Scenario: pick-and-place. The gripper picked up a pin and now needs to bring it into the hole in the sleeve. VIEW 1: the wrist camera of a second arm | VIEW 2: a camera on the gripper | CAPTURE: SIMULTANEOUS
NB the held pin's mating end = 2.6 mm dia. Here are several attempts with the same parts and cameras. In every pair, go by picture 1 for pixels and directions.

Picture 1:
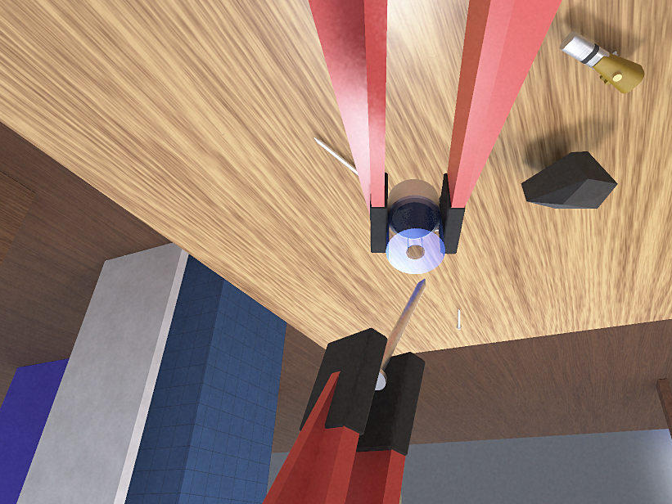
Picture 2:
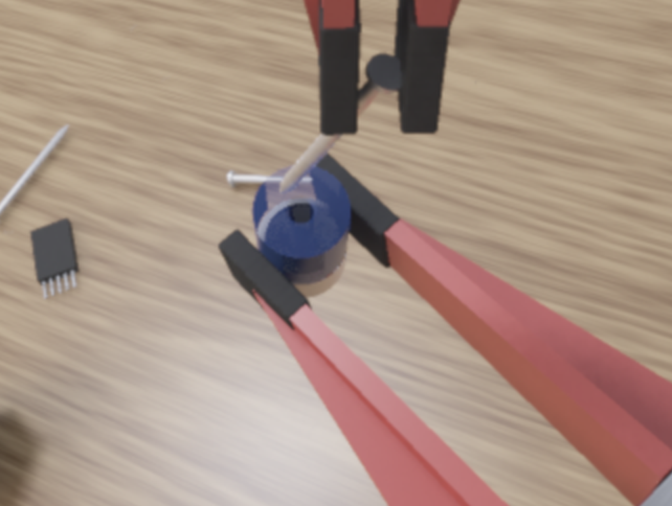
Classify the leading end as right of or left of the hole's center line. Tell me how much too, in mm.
Right, 2.3 mm
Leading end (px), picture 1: [424, 279]
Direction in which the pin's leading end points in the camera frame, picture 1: [0.34, -0.45, 0.83]

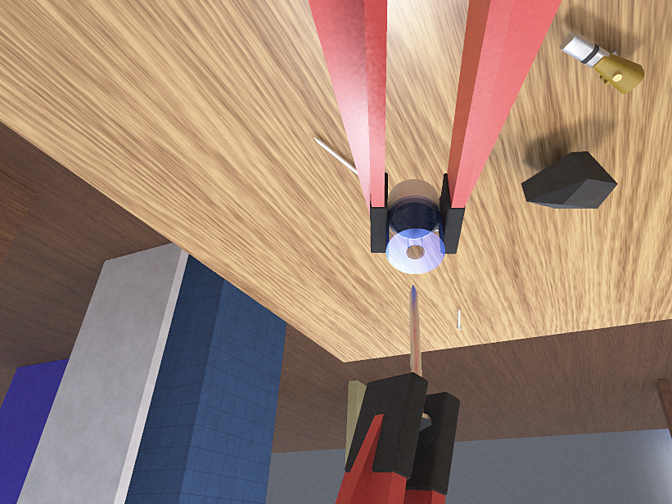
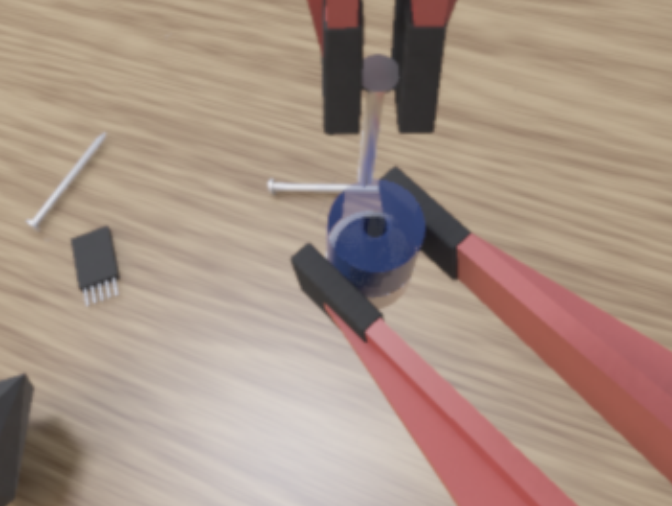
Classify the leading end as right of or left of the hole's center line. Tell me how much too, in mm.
Left, 1.1 mm
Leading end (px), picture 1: [413, 285]
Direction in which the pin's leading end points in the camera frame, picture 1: [0.04, -0.65, 0.76]

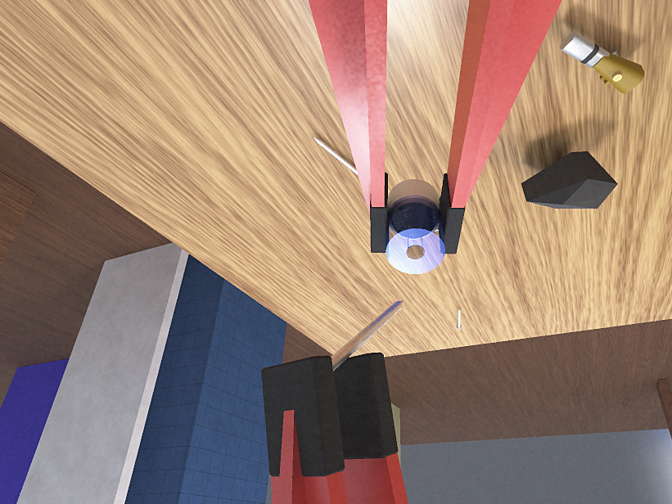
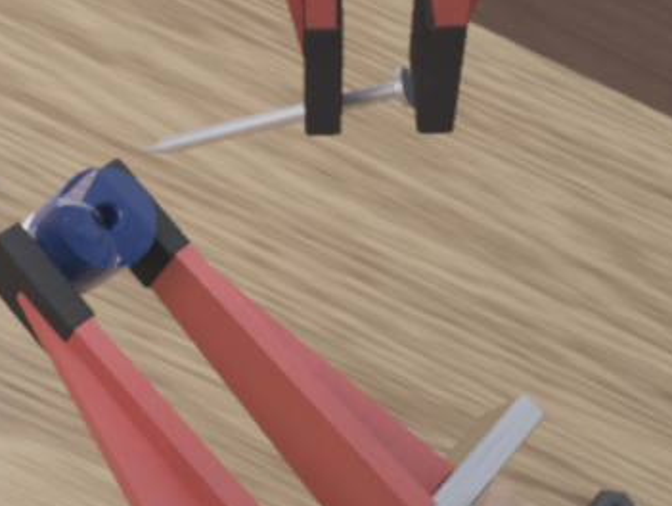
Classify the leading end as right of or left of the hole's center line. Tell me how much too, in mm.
Left, 4.0 mm
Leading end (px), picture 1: [402, 300]
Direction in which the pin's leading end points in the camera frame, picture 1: [0.45, -0.28, 0.85]
